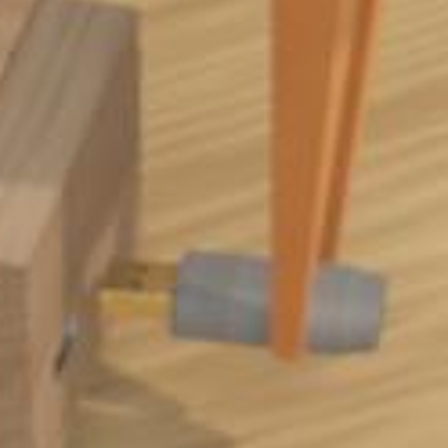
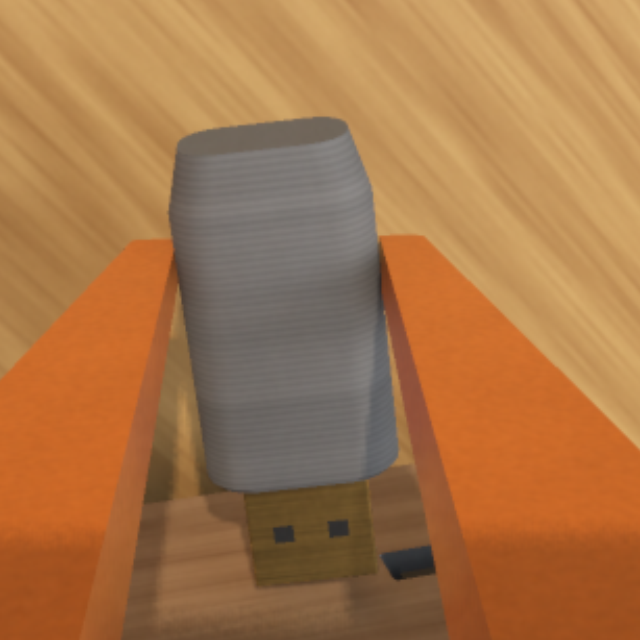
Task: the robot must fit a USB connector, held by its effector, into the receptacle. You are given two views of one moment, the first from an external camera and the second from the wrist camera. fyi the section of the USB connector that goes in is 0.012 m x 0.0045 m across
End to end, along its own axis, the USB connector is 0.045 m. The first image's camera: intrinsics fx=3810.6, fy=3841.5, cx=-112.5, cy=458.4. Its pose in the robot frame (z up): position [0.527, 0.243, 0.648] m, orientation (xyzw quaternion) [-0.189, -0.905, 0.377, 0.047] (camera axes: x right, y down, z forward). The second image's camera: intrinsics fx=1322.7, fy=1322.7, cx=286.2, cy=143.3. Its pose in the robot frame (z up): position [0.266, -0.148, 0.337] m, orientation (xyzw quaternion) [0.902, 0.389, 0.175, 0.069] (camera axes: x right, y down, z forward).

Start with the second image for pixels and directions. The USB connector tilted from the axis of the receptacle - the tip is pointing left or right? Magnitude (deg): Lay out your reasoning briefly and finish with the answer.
Tip at (316, 567)
30 mm back along its center line: (281, 290)
If it were straight, that would be at (315, 285)
The difference has a component of 32.6 px left
At about 10.79 px/mm, that's 32.6 / 10.79 = 3.0 mm
Its back end leans asin(3.0 / 30) = 6° that way, so its tip points right
=> right, 6°

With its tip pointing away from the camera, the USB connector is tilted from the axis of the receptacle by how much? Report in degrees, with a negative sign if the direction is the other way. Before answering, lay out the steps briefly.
If it were straight, the USB connector would be seen about 56° from end-on
It's seen about 55° from end-on
Its back end leans 56 - 55 = 1° closer to the camera, so its tip points farther from the camera
=> 1

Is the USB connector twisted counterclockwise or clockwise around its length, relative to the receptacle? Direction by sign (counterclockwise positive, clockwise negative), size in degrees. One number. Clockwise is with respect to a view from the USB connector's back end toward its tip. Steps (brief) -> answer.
Across its tip, its midline runs from (256, 574) to (377, 561)
Matched to the receptacle, that would run from (258, 583) to (374, 552)
So it's rolled about 14° clockwise
=> -14

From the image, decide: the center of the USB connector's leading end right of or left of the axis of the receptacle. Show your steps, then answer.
Tip at (316, 567), receptacle at (443, 557)
Gap along the axis ≈ 2.6 mm
Pushed straight in, it lands at (316, 590)
Its miss has a component of 126.1 px left
Scale that way ≈ 9.89 px/mm
Offset = 126.1 / 9.89 = 12.8 mm
=> left

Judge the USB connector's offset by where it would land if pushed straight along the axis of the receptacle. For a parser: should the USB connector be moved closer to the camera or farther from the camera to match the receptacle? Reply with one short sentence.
It should be moved farther from the camera.
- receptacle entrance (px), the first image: (64, 349)
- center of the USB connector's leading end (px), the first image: (104, 285)
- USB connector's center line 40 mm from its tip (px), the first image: (350, 310)
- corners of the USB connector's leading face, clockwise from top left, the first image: (110, 255), (110, 280), (97, 315), (98, 290)
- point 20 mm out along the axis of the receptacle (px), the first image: (185, 372)
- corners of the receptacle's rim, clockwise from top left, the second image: (378, 553), (489, 535), (509, 561), (394, 581)
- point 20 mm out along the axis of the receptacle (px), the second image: (447, 380)
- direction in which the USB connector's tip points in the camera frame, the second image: [0.11, 0.95, 0.30]
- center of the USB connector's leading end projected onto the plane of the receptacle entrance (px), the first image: (89, 282)

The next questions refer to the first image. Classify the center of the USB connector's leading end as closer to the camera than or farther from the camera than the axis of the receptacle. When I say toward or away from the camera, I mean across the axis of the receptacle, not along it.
farther

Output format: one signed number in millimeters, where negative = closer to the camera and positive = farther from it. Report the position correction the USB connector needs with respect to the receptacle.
-8.8
